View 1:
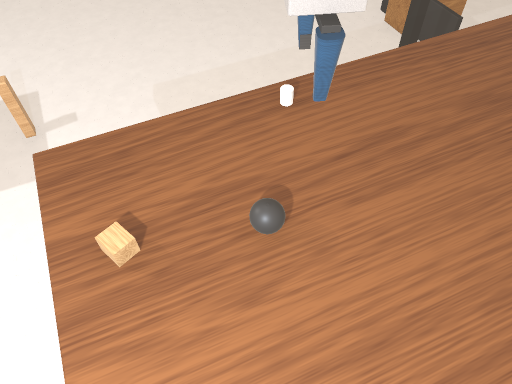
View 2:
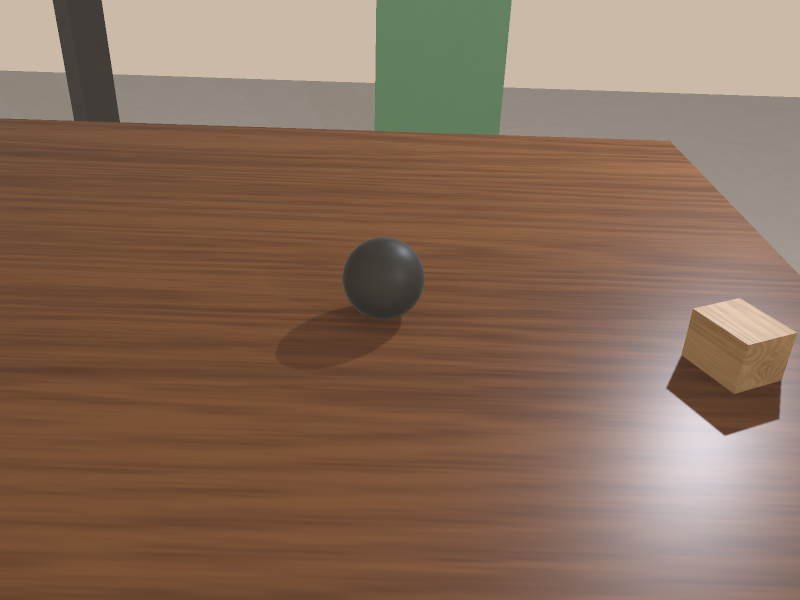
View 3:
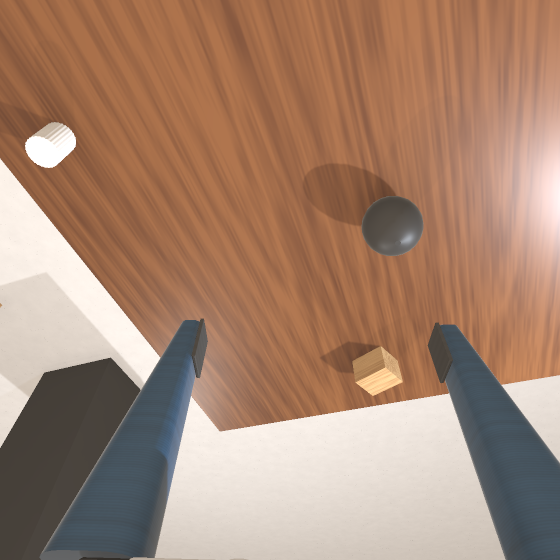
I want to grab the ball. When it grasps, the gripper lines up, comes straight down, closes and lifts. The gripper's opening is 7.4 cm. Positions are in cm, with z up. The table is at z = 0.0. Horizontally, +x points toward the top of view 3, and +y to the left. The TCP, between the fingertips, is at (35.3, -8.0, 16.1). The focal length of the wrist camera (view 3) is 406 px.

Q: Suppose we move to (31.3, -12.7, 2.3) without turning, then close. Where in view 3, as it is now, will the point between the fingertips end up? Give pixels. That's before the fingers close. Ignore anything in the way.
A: (377, 220)

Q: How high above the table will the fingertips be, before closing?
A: 2.3 cm

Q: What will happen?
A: It's held firmly, and lifts cleanly.
